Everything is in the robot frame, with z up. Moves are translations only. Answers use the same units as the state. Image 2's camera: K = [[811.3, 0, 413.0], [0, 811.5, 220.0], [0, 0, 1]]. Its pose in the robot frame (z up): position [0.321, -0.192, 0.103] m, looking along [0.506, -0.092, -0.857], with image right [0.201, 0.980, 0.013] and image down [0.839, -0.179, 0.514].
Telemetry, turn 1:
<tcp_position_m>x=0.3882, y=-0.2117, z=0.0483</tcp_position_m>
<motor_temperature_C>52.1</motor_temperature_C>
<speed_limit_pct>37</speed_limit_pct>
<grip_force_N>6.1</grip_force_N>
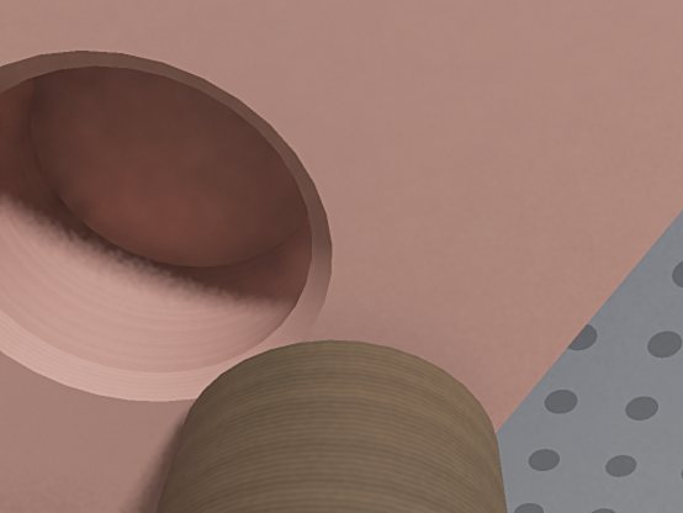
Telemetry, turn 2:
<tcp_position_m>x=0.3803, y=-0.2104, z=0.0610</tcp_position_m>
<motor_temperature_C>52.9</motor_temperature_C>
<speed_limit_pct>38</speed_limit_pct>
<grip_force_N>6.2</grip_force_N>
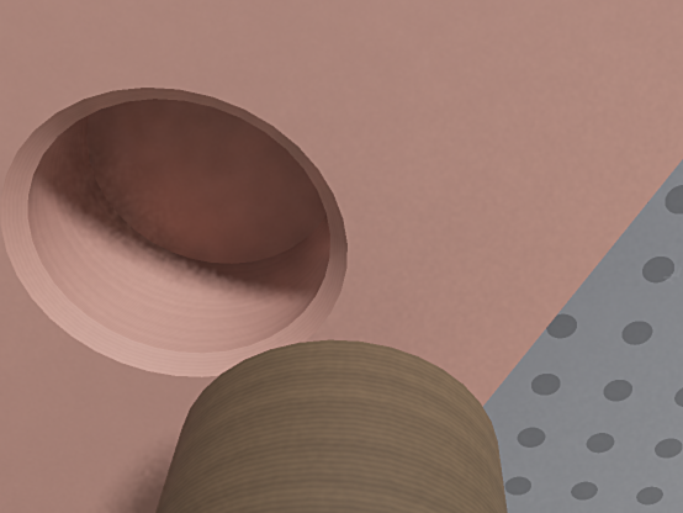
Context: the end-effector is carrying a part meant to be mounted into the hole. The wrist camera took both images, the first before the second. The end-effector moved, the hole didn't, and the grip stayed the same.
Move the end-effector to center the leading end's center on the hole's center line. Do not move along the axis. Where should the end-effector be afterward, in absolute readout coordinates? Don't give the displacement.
x=0.3614, y=-0.2248, z=0.0610

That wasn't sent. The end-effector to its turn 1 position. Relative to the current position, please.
x=0.0079, y=-0.0013, z=-0.0127

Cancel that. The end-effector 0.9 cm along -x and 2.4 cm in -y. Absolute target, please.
x=0.3713, y=-0.2344, z=0.0610
